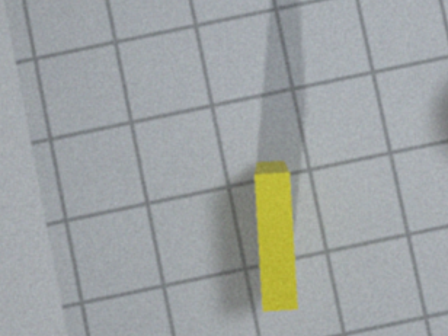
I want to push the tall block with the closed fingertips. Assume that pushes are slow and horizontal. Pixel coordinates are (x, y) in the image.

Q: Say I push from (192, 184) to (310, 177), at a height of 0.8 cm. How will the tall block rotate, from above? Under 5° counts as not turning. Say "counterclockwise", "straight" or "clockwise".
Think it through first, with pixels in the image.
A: In the image, it goes mostly right.
The center of mass is at (274, 226). Projected to the push's height, it's at (273, 217).
The push's line passes above the center of mass.
Pushing right, above the center of mass, turns it clockwise.
Answer: clockwise
